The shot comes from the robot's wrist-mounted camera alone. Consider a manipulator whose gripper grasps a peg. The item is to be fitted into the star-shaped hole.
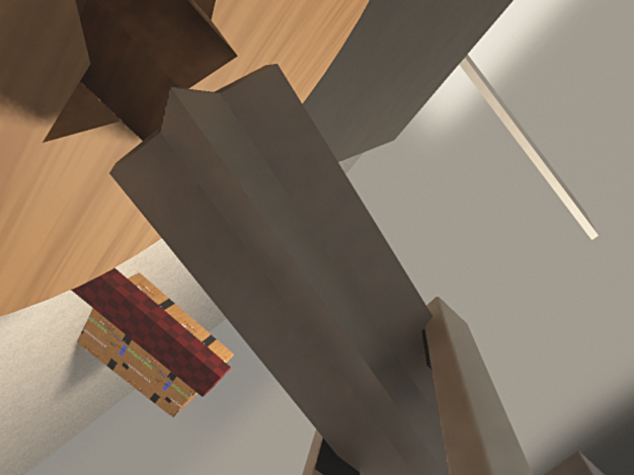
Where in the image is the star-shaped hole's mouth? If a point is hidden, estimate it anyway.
(155, 60)

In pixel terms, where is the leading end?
(198, 123)

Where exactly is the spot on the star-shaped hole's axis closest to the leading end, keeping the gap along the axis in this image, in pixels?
(195, 101)

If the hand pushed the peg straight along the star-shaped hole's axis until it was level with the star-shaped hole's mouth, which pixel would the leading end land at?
(161, 85)

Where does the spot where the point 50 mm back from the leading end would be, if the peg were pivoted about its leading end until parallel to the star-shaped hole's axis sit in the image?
(357, 284)

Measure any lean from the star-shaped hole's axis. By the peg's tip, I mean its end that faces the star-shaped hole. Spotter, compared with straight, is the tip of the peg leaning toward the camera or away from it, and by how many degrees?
Toward the camera, 3°

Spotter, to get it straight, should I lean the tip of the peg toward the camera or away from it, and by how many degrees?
Away from the camera, 3°

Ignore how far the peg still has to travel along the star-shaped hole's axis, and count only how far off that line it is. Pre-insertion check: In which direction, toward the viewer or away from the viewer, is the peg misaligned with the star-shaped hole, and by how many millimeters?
Away from the viewer, 6.8 mm

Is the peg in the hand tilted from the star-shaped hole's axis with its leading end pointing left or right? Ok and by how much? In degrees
Right, 11°

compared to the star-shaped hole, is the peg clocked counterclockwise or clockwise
clockwise
